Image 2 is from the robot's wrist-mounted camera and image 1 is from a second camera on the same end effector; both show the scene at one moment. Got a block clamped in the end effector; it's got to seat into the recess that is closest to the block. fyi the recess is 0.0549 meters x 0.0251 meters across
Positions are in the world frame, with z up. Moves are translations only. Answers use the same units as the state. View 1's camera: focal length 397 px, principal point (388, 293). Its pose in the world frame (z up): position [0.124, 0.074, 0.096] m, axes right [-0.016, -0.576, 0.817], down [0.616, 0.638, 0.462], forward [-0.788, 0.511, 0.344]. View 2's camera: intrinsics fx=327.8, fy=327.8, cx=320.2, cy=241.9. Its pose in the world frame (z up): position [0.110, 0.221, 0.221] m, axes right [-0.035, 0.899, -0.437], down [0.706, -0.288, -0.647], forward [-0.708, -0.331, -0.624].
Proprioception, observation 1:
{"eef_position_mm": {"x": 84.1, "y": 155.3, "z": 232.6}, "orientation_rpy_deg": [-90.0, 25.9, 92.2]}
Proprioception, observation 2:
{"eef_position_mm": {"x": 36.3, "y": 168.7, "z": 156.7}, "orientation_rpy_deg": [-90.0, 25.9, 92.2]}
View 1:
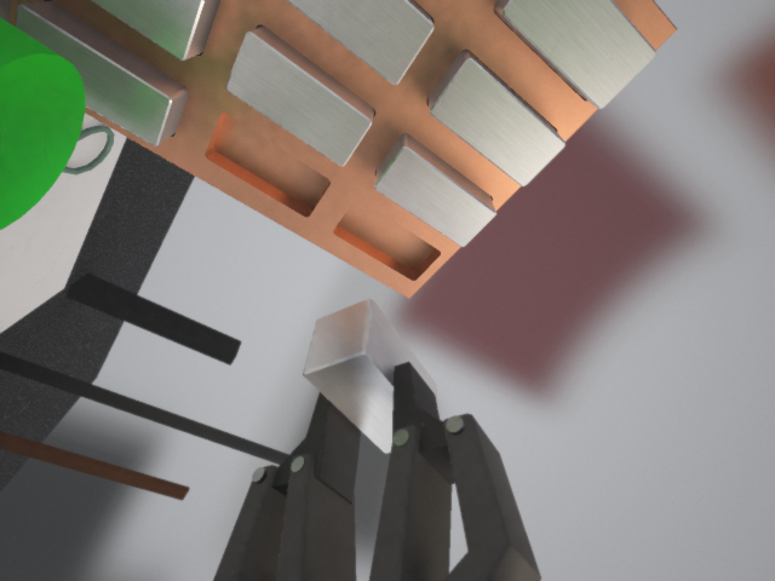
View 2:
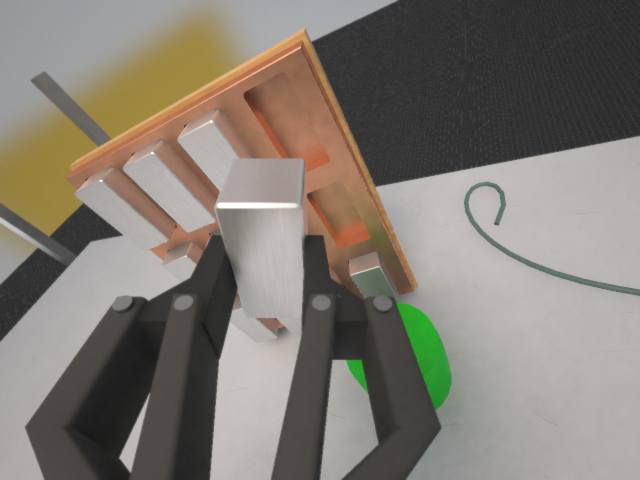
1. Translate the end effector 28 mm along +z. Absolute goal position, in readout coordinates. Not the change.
{"x": 36.3, "y": 168.7, "z": 184.7}

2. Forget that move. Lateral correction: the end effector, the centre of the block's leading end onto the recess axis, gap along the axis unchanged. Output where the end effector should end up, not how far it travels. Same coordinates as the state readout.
{"x": 36.3, "y": 168.3, "z": 156.2}

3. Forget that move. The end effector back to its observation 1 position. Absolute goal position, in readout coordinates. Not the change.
{"x": 84.1, "y": 155.3, "z": 232.6}

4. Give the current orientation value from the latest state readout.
[-90.0, 25.9, 92.2]
